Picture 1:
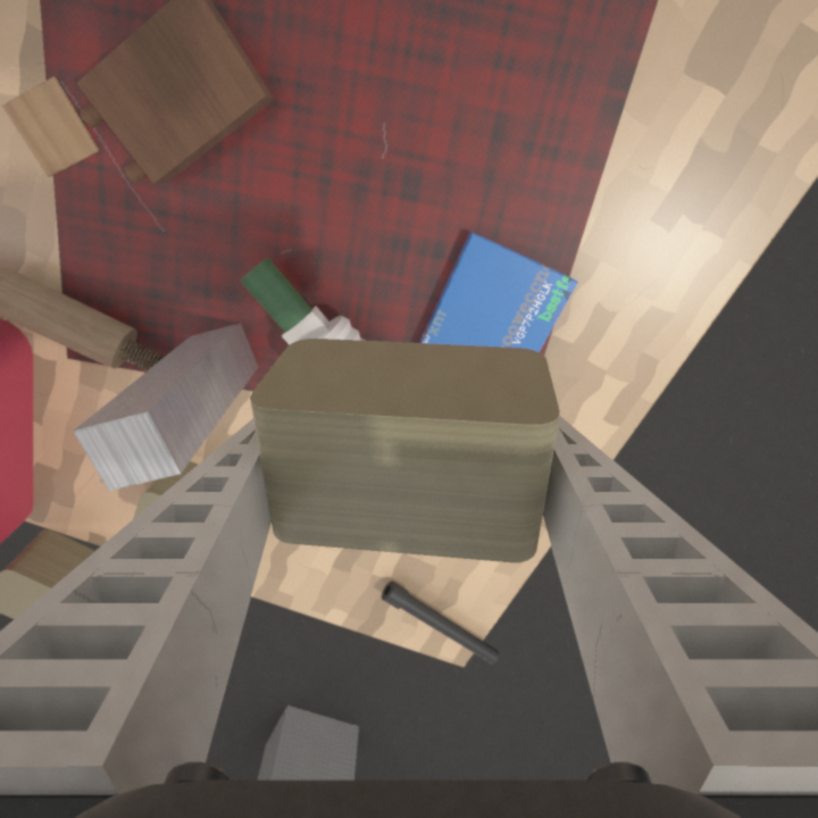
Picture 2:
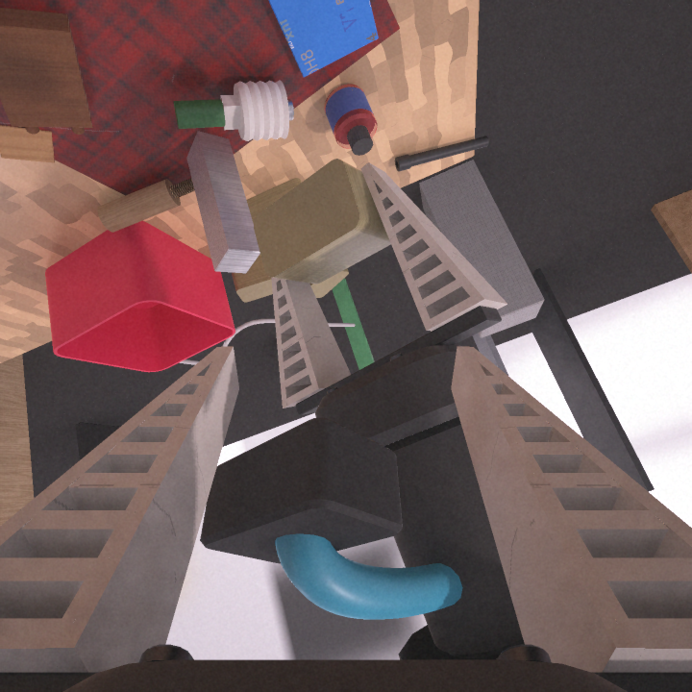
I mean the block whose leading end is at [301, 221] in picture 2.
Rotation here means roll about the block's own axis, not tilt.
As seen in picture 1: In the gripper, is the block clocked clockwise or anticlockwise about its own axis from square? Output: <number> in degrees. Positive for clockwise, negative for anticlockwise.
7

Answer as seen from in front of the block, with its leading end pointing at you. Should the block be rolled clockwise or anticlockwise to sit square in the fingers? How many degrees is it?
Anticlockwise, 7 deg

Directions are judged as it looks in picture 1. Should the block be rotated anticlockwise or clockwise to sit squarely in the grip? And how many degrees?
Anticlockwise, 7 deg

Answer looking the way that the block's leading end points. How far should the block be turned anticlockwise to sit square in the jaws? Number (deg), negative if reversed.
-7

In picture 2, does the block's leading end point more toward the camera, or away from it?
Toward
